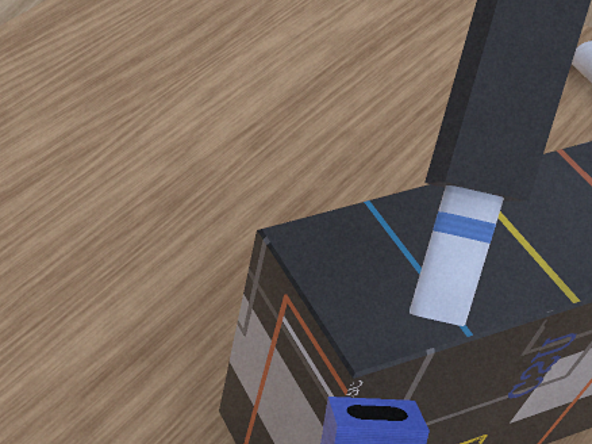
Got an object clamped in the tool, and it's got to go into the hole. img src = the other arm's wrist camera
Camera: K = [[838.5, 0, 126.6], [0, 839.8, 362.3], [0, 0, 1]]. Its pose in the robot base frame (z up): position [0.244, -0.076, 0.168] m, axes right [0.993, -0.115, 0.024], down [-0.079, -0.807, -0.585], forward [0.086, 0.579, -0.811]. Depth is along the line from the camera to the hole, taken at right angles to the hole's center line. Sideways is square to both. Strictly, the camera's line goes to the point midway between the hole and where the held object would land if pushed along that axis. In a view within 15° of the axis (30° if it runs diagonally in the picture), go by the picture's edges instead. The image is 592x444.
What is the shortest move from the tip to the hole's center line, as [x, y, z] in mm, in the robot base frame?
[-3.2, 0.7, -0.1]

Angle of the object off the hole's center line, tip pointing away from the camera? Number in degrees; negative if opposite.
-20

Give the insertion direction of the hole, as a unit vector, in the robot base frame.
[-0.05, -0.43, -0.90]

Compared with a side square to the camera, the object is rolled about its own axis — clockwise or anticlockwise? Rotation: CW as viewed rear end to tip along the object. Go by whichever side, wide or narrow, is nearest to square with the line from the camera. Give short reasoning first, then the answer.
Across its tip, its midline runs from (409, 313) to (463, 325)
Square to the camera, that would run from (408, 312) to (465, 326)
So it's rolled about 20° anticlockwise
=> anticlockwise

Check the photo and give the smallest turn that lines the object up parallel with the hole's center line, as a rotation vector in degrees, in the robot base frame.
[15, -12, 5]

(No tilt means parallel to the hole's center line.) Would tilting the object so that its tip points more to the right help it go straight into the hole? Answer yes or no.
yes

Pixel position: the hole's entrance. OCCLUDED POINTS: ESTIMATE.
(377, 412)

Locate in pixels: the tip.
(436, 319)

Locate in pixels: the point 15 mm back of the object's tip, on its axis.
(491, 135)

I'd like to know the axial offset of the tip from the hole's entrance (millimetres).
9.2

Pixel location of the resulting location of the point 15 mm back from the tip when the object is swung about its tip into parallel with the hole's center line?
(477, 135)

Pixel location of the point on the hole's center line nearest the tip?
(395, 317)

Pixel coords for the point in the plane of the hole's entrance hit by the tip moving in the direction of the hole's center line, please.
(415, 415)
